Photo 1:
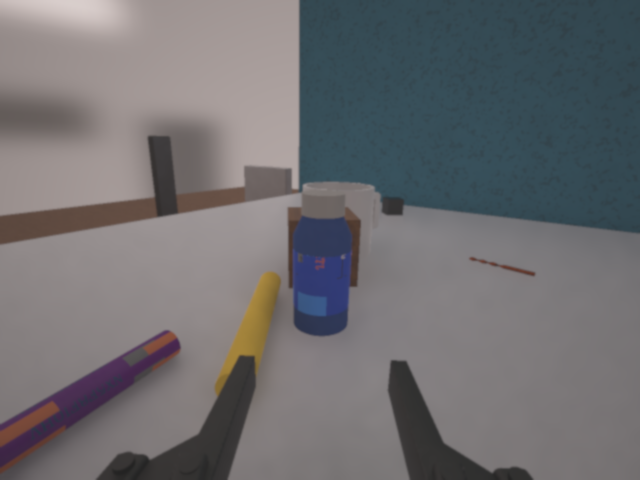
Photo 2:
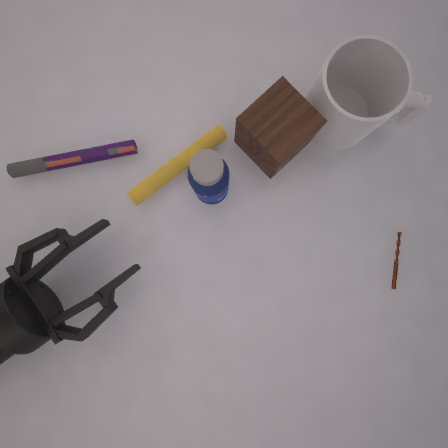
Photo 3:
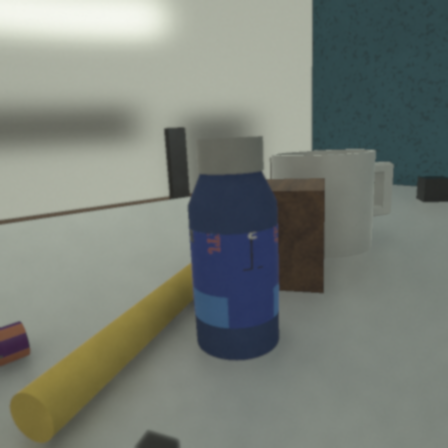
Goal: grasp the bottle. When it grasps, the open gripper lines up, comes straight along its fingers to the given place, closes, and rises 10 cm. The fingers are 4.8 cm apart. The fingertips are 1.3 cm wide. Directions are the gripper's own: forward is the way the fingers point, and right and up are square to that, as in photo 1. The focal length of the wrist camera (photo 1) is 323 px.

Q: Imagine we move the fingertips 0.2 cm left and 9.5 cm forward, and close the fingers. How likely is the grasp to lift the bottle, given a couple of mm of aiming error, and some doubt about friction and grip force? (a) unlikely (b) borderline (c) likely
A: b

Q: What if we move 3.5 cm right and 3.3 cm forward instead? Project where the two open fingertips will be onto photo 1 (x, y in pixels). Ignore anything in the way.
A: (347, 325) and (452, 329)

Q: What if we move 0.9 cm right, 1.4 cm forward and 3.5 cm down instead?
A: (285, 419) and (397, 423)
